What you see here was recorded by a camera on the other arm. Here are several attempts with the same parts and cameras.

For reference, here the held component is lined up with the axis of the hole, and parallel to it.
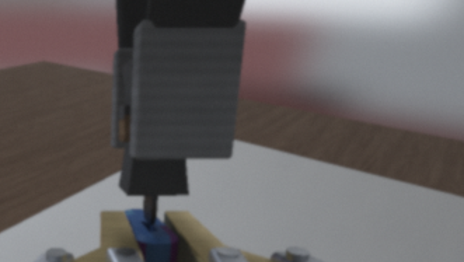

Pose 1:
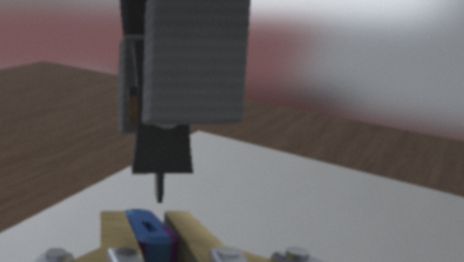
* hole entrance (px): [149, 226]

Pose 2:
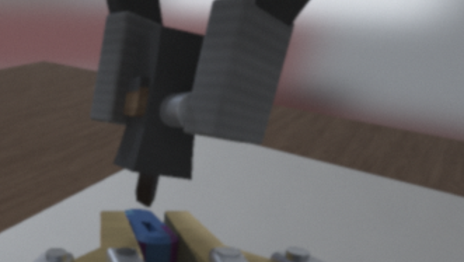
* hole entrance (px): [149, 226]

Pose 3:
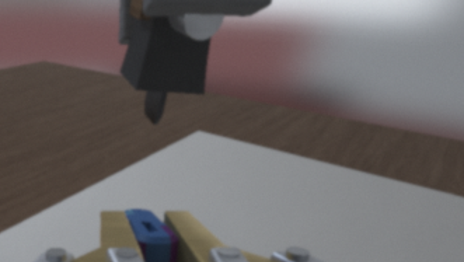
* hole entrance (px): [149, 226]

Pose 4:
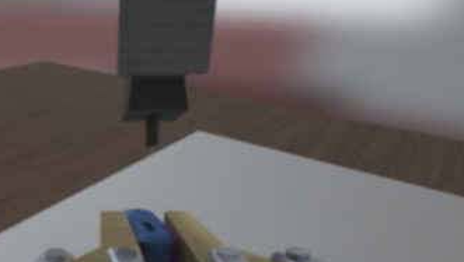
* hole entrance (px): [149, 226]

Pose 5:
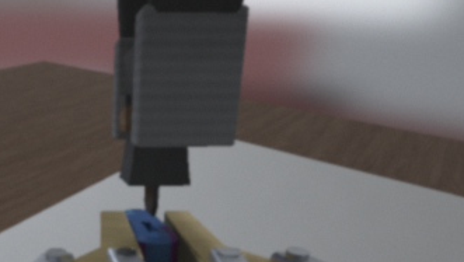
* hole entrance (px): [149, 226]

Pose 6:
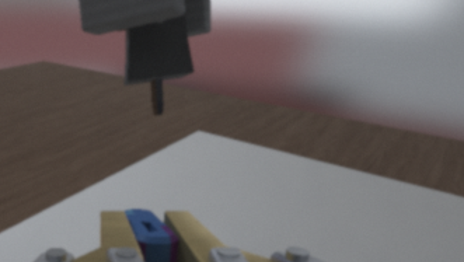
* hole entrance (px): [149, 226]

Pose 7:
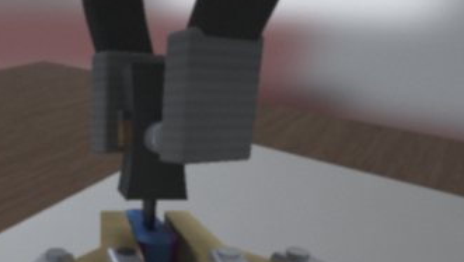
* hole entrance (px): [149, 226]
